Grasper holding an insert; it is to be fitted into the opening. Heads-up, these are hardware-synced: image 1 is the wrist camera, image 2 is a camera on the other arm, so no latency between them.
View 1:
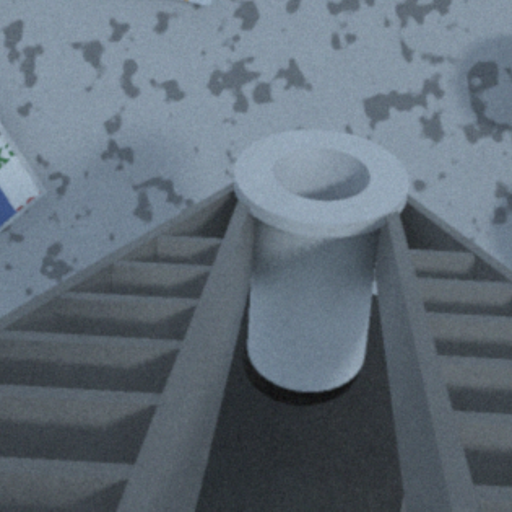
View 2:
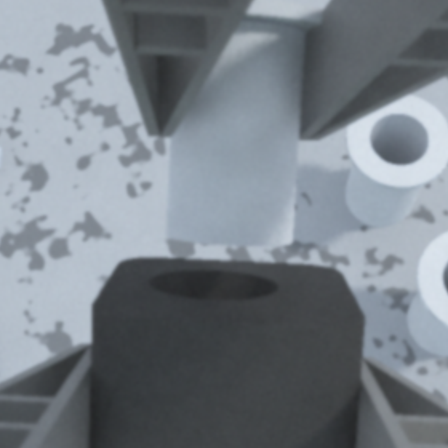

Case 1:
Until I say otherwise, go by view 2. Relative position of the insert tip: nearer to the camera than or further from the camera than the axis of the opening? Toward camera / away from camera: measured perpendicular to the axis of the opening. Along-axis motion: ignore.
nearer

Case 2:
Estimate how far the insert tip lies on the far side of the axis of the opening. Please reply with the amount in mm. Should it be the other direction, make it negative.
-5

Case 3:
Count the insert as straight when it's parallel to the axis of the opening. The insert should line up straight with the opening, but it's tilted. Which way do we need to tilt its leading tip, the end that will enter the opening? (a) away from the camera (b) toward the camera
a

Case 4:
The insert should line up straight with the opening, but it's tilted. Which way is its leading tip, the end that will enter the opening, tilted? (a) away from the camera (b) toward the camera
b

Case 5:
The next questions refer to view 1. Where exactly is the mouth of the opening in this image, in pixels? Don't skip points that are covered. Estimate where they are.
[301, 357]

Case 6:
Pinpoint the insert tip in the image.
[306, 347]

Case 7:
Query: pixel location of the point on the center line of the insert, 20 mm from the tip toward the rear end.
[315, 241]

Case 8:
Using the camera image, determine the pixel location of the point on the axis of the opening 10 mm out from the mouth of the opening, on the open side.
[303, 312]

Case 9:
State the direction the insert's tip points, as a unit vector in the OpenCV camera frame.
[-0.07, 0.90, 0.44]

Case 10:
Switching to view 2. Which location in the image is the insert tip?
[228, 238]

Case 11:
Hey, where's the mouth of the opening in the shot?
[213, 284]

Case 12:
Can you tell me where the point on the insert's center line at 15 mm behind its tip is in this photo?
[234, 132]

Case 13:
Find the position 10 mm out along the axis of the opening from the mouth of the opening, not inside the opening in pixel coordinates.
[216, 217]

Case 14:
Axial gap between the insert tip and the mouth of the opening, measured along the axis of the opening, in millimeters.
8 mm

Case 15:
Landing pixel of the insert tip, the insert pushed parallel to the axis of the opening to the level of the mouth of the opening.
[226, 292]

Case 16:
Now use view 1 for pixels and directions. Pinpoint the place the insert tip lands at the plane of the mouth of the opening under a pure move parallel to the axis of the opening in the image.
[304, 383]

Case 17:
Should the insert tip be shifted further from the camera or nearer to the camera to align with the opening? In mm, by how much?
5 mm further

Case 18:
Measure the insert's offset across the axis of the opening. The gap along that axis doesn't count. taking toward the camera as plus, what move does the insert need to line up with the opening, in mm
-5 mm
